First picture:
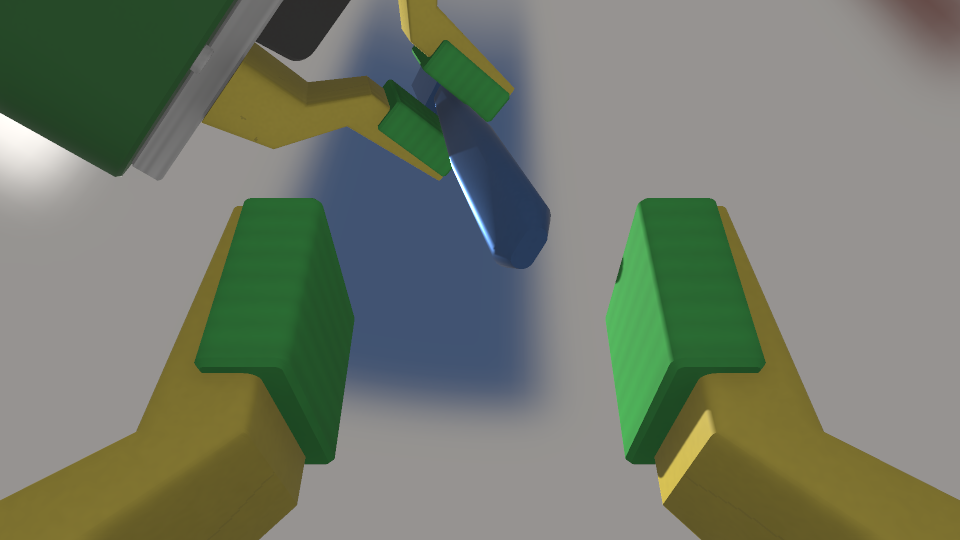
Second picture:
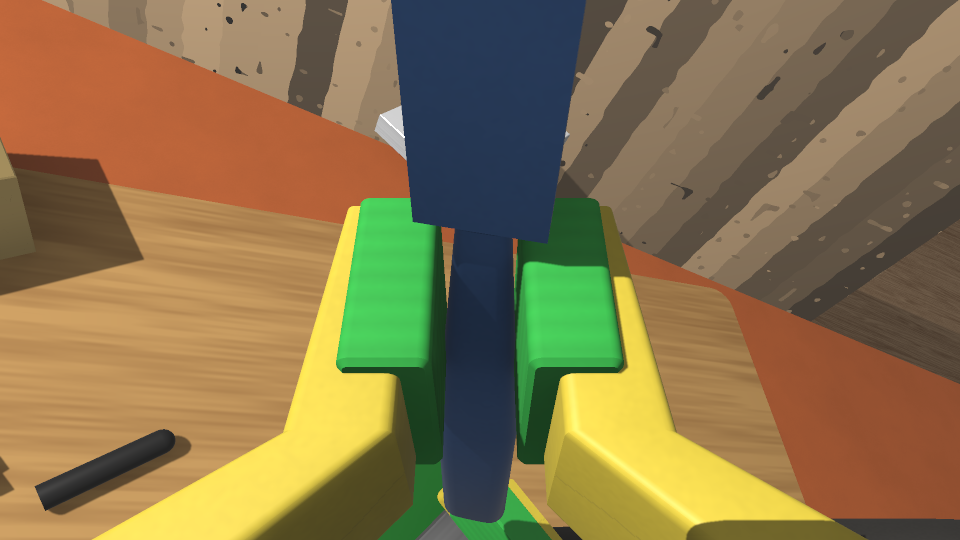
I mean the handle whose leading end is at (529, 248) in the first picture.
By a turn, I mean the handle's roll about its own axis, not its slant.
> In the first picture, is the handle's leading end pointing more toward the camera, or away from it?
Toward

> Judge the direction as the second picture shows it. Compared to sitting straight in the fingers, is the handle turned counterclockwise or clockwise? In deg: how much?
Clockwise, 11°
